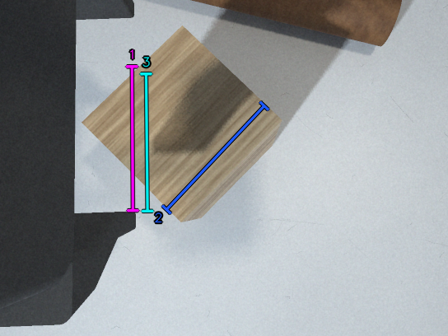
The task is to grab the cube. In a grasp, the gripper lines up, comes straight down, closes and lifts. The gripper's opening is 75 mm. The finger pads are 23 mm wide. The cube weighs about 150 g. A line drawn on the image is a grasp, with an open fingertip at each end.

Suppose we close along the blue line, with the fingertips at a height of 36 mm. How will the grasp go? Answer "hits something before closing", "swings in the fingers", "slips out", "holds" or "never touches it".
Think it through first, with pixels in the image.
Open fingertips: (166, 209) and (264, 105)
Way in: clear.
The fingers overlap it by 28 mm from their tips.
Width at the pads: 63 mm
Once gripped, the pads press on it head-on.
Weight: about 150 g
Center of mass: (193, 136), 18 mm horizontally from the middle of where it's gripped
The pads can hold that.
Answer: holds
